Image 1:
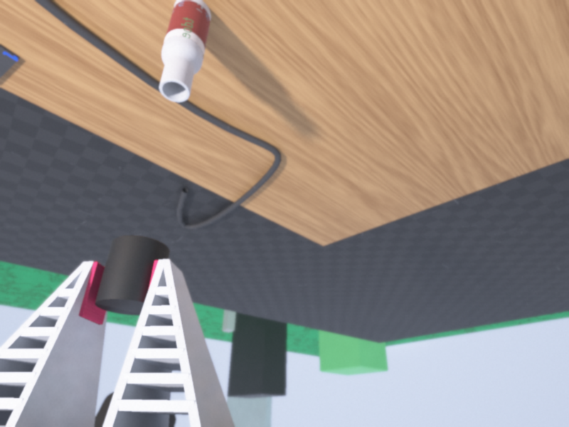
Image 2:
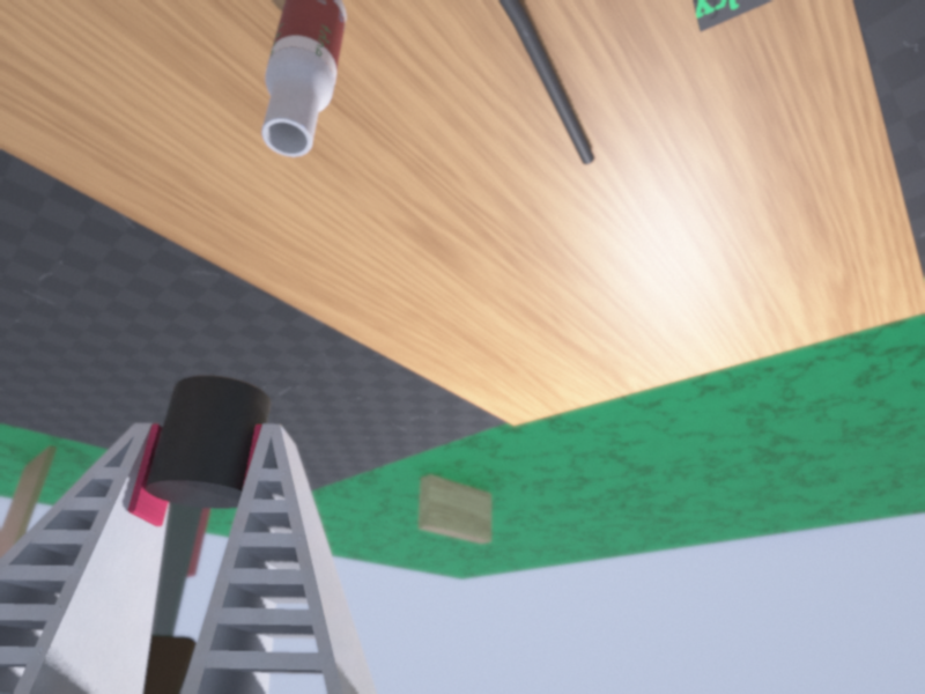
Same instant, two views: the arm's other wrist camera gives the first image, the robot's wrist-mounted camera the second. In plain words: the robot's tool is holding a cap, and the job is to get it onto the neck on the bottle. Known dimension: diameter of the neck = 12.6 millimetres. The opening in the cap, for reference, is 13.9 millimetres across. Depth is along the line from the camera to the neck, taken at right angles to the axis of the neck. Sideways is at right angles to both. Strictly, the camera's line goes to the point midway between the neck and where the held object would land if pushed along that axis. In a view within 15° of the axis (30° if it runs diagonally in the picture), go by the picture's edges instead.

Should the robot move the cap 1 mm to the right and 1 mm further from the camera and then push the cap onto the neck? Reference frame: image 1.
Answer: Not yet. That move goes the wrong way. Shift the cap 1 mm to the left and 1 mm further from the camera. Then push it straight on.
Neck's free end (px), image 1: [174, 91]
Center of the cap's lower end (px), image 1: [141, 247]
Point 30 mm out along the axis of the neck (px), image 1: [162, 146]
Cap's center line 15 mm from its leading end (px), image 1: [131, 291]
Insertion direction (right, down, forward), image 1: [0.02, -0.87, 0.49]
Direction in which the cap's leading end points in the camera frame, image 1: [0.02, -0.87, 0.49]
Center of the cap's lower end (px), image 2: [223, 395]
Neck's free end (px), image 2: [287, 138]
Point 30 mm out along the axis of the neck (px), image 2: [266, 228]
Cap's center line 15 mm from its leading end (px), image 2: [206, 468]
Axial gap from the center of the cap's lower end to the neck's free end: 73 mm
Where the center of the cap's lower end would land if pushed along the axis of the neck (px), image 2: [283, 138]
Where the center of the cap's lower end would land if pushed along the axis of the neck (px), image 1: [176, 91]
